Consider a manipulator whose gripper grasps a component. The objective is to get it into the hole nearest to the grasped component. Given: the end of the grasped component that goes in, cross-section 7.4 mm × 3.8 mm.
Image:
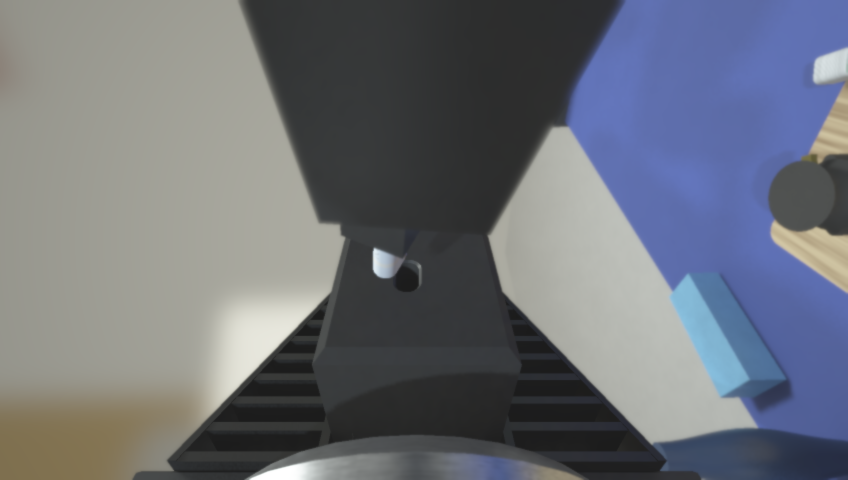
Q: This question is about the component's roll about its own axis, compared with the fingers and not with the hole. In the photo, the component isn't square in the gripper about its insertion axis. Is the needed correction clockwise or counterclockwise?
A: Counterclockwise
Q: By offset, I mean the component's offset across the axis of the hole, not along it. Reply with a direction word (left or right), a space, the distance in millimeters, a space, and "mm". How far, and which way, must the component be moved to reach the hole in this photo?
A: right 2.9 mm
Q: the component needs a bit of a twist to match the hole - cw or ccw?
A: ccw
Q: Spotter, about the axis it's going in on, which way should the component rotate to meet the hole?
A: Counterclockwise
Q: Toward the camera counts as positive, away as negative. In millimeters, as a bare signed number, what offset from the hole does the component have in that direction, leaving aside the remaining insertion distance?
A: 2.7
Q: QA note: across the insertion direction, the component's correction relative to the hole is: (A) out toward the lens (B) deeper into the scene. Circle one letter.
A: B
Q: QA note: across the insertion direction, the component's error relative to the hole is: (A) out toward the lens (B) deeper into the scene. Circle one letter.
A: A
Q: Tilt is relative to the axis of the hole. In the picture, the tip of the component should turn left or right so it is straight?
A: right
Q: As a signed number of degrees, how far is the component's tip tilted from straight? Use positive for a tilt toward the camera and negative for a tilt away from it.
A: -9°
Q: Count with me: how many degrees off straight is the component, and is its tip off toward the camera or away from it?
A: 9 degrees, away from the camera.
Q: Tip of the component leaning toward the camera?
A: No
